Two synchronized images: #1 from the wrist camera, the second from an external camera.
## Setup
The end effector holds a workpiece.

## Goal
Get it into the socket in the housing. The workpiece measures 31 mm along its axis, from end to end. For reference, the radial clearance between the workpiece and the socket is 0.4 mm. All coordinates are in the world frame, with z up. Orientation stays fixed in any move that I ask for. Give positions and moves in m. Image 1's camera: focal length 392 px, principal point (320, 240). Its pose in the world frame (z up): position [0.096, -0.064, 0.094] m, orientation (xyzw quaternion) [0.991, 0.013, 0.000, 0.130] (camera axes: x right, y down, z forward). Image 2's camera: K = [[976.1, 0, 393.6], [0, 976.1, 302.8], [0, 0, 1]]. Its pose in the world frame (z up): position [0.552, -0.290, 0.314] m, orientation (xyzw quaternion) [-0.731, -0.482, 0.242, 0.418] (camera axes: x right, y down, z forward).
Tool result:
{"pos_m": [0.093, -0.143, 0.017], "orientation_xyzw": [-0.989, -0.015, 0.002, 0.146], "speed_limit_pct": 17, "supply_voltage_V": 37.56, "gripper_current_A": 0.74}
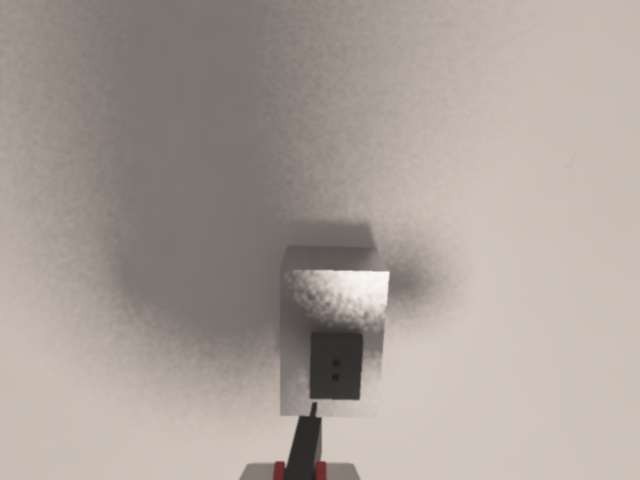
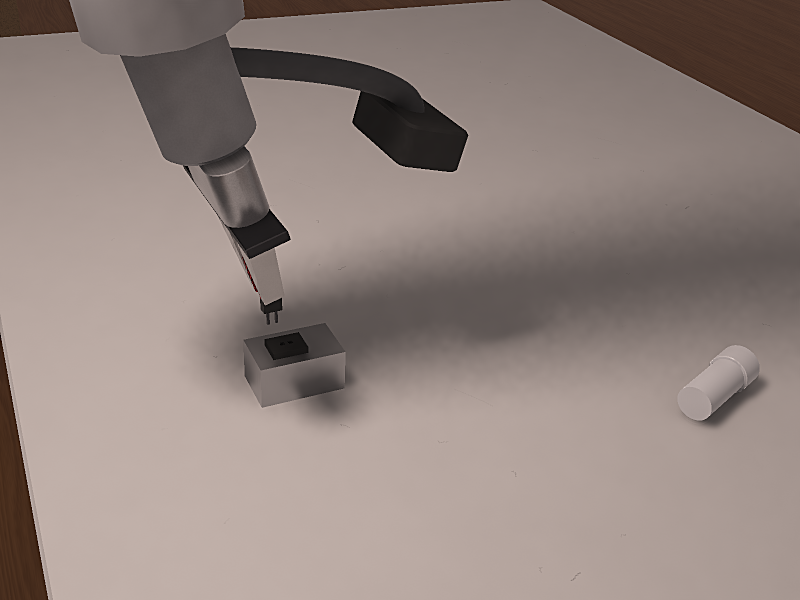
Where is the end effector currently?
[0.093, -0.143, 0.017]

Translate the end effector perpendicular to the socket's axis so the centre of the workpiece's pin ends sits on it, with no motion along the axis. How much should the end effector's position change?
[0.006, 0.006, 0.000]
